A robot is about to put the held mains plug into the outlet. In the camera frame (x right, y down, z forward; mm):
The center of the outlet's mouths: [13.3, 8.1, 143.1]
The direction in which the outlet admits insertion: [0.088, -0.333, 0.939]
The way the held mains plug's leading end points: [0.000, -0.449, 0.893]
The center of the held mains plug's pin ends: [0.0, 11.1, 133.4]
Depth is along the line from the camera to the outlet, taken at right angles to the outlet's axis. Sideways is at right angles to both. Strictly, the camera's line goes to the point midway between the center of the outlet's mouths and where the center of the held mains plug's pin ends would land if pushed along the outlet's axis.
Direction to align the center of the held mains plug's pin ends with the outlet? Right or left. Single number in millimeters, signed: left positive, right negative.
-12.4
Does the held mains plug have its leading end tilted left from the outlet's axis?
Yes
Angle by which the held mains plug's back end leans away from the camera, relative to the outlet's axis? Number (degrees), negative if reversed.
7
